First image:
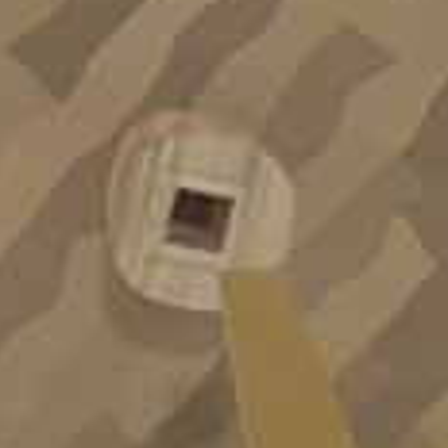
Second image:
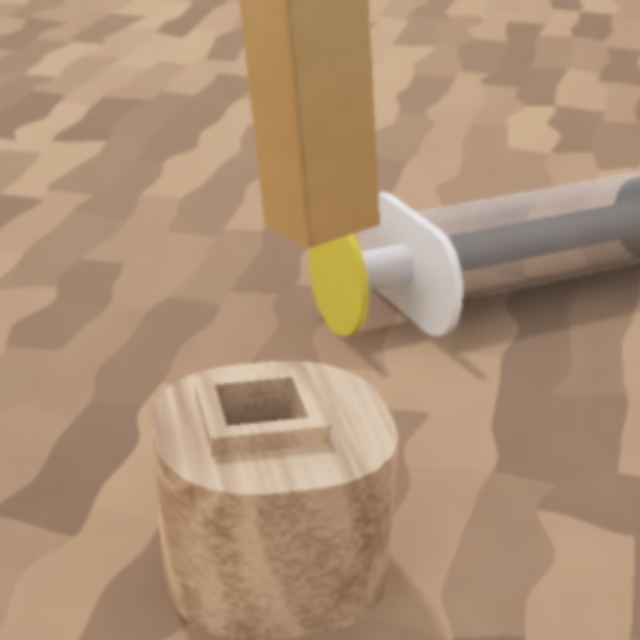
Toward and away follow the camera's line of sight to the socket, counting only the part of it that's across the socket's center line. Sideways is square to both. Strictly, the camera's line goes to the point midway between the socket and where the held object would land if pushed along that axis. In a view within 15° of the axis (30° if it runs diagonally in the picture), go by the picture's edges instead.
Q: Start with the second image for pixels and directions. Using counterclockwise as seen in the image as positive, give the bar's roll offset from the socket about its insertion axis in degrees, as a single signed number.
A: 20
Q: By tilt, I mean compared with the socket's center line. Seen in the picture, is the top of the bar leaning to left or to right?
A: left
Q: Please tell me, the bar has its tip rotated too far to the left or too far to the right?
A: Too far to the right.
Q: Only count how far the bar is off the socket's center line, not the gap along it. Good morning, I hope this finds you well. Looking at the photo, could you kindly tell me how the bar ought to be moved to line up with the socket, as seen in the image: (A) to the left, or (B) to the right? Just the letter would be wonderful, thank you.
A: A
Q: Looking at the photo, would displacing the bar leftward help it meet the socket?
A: Yes
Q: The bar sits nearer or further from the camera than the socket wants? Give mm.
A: Nearer, 3 mm.
